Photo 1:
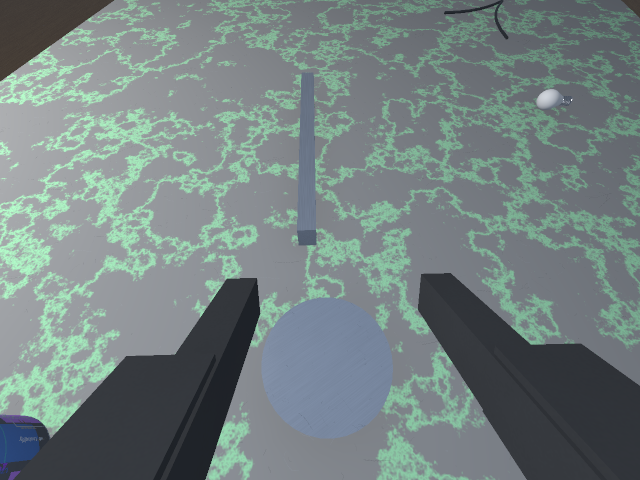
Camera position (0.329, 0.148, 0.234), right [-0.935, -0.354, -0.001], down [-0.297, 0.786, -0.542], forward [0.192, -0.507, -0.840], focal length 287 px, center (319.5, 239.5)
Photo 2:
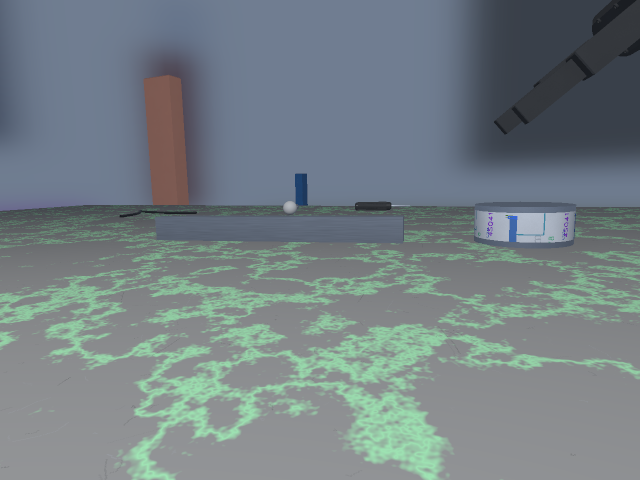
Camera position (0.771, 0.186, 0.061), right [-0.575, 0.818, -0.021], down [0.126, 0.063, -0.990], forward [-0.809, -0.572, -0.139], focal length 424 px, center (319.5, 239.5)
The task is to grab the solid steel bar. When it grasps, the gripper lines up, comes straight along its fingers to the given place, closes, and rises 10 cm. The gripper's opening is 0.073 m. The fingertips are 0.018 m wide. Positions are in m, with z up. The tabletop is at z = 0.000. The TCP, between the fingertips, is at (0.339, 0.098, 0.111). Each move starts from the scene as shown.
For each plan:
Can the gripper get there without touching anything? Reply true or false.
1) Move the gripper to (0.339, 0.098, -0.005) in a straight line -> false
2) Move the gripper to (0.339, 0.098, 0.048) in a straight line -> true
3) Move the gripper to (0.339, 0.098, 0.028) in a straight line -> false
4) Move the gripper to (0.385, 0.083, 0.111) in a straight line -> true
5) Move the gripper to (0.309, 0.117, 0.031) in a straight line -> false
